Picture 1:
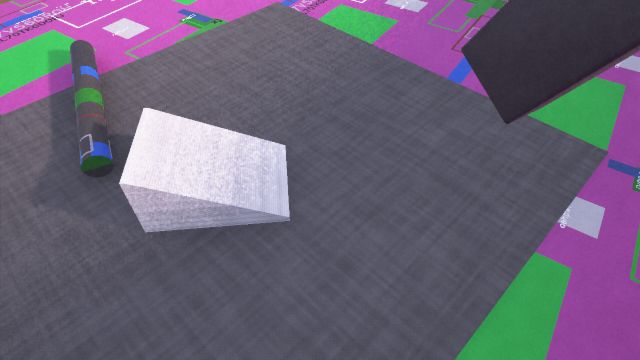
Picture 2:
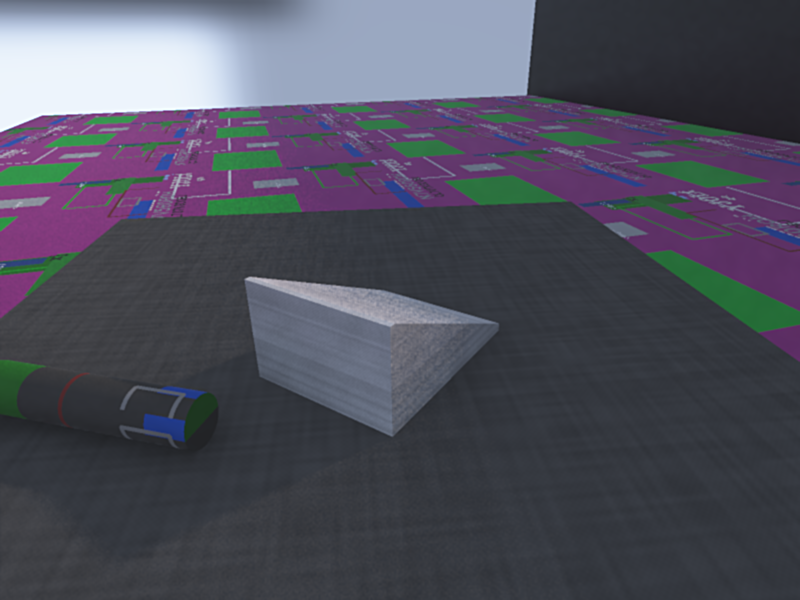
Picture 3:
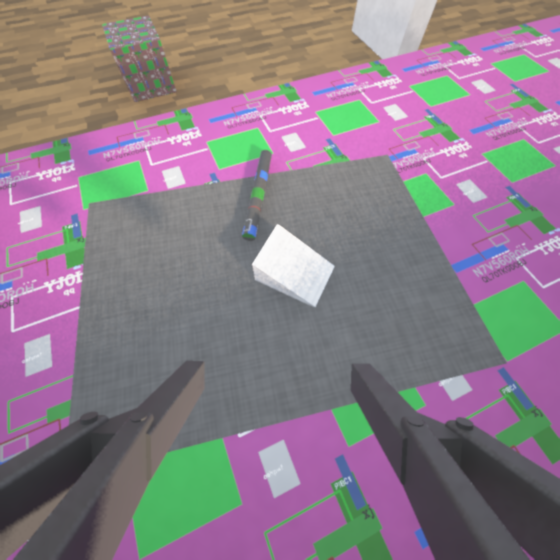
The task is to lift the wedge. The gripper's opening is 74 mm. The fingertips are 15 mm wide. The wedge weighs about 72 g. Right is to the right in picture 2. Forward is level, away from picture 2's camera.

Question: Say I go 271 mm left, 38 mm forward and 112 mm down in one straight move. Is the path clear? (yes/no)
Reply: yes
